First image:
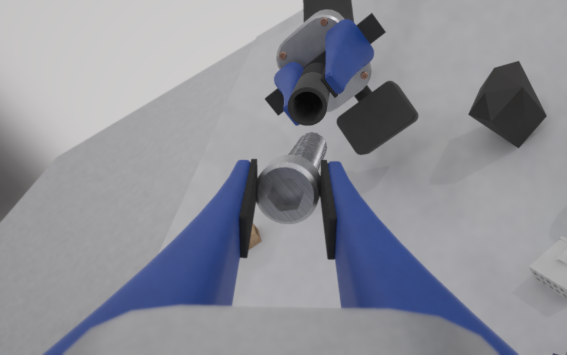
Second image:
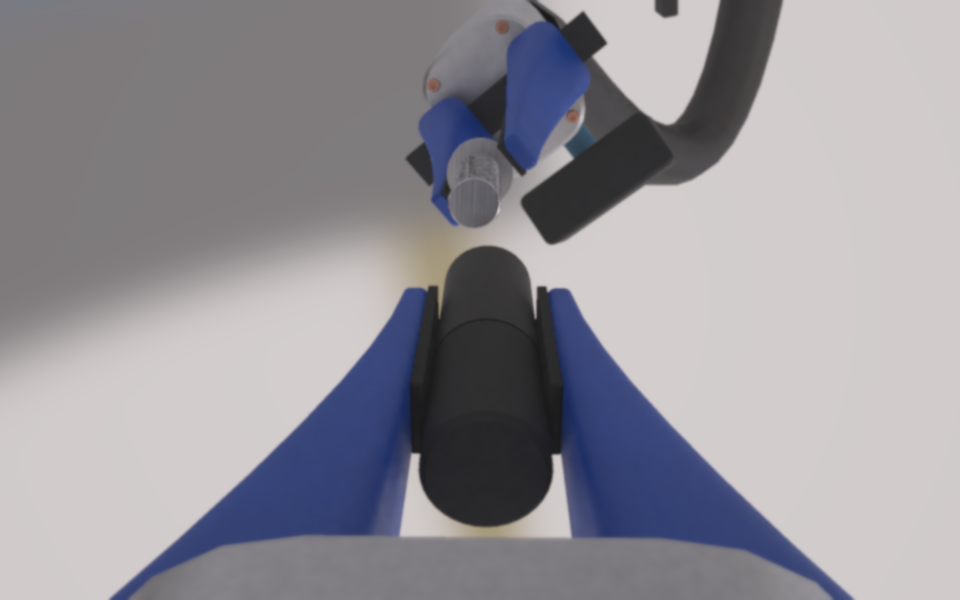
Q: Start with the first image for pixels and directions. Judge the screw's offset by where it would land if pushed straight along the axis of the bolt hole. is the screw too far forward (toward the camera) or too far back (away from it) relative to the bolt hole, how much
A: too far back, 8.7 mm
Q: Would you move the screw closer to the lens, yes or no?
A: Yes
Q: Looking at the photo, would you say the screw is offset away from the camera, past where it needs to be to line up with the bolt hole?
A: Yes
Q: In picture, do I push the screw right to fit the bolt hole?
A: No
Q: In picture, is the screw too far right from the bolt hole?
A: Yes
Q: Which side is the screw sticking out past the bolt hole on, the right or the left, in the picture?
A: right
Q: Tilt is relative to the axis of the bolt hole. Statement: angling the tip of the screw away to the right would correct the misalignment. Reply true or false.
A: false
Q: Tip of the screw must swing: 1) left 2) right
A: 1
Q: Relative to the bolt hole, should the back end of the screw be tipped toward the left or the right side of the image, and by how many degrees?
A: Toward the right side, 4 degrees
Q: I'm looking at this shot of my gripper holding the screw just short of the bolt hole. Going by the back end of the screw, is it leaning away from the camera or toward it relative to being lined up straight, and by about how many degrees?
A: Toward the camera, 4°
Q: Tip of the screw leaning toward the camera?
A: No
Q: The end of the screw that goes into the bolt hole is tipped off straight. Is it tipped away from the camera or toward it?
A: away
